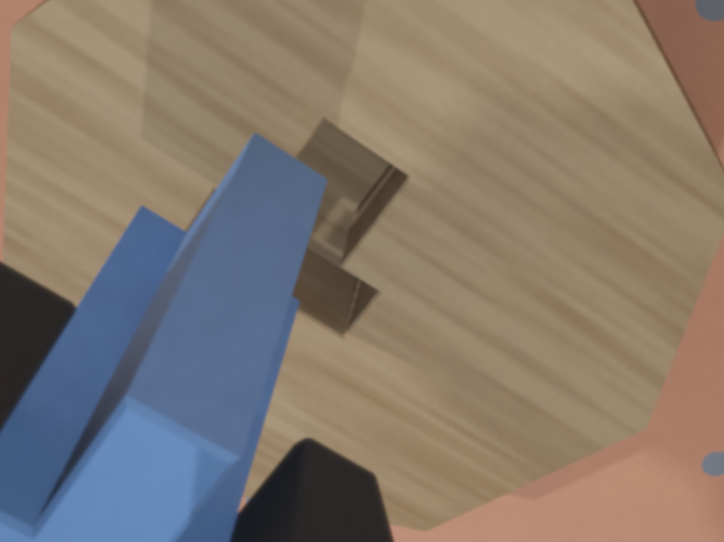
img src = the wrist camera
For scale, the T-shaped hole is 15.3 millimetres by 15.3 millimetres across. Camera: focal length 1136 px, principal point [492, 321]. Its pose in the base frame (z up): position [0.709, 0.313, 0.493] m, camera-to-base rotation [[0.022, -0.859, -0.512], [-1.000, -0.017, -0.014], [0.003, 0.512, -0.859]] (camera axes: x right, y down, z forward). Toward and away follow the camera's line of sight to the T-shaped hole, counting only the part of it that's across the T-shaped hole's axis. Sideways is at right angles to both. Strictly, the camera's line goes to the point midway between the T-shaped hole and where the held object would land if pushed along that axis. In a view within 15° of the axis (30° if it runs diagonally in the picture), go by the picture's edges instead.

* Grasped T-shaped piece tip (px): [244, 222]
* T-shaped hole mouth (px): [314, 221]
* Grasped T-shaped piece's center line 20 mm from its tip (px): [181, 368]
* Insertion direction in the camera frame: [0.00, -0.51, 0.86]
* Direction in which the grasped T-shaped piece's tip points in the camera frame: [0.00, -0.51, 0.86]
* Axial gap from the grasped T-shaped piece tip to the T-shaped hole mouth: 4.6 mm
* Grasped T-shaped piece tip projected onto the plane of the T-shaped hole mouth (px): [255, 197]
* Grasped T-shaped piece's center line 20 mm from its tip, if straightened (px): [182, 369]
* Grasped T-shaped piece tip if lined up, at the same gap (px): [306, 247]
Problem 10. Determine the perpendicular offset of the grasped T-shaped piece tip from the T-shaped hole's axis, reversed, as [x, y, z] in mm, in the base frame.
[-2.0, -4.5, 0.0]
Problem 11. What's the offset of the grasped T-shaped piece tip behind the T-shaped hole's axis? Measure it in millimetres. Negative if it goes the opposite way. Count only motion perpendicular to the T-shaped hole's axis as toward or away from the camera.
-0.2
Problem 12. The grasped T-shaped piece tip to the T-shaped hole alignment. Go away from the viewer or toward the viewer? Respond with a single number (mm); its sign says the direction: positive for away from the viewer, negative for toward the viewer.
0.2
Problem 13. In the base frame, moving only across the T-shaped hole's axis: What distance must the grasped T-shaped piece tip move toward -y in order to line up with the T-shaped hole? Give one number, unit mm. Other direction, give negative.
4.5
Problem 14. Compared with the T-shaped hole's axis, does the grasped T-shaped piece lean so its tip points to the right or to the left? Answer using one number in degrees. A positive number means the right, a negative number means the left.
0.2
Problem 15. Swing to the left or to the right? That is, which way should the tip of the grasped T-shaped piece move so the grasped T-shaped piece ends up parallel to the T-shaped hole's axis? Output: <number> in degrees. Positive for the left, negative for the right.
0.2
